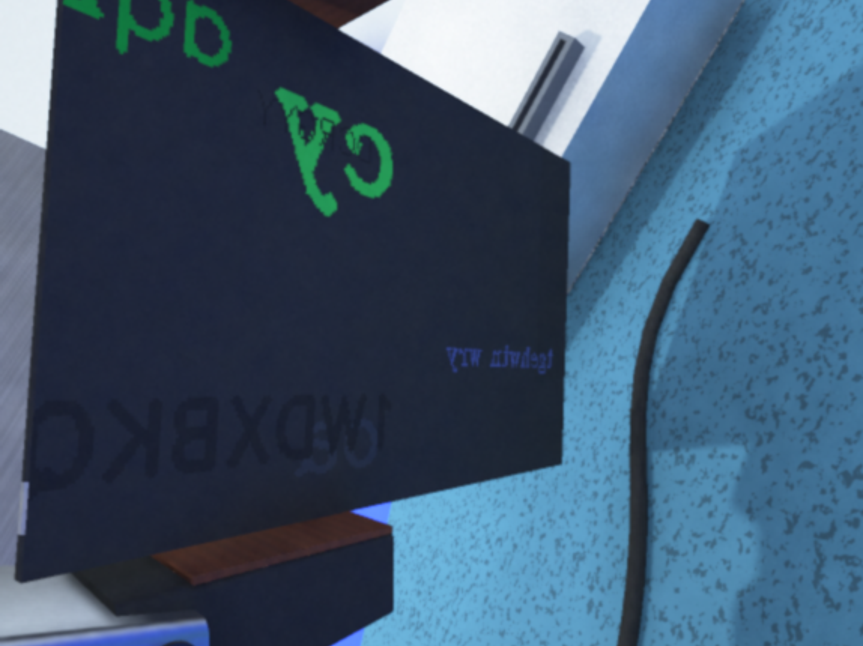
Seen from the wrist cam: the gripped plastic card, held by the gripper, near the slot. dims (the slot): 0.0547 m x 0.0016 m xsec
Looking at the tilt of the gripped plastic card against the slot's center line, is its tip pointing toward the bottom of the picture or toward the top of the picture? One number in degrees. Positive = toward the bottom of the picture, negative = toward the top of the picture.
1
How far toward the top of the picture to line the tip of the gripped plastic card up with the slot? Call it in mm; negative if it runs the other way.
22.8
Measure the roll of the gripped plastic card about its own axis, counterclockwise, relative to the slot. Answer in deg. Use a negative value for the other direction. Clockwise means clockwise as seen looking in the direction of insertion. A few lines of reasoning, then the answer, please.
Across its tip, its midline runs from [560, 456] to [568, 170]
Matched to the slot, that would run from [495, 426] to [642, 183]
So it's rolled about 33° counterclockwise
Answer: 33
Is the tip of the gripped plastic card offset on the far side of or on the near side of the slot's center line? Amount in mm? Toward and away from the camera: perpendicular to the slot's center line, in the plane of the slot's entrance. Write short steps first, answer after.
Tip at [564, 311], slot at [496, 163]
Gap along the axis ≈ 10.1 mm
Pushed straight in, it lands at [587, 314]
Its miss has a component of 134.3 px to the near side
Scale that way ≈ 4.38 px/mm
Offset = 134.3 / 4.38 = 30.7 mm
Answer: near side, 30.7 mm
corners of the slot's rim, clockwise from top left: [558, 41], [564, 44], [440, 274], [435, 270]
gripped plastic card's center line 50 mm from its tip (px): [371, 277]
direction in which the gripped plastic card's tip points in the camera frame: [0.56, 0.07, 0.83]
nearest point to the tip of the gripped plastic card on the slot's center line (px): [470, 150]
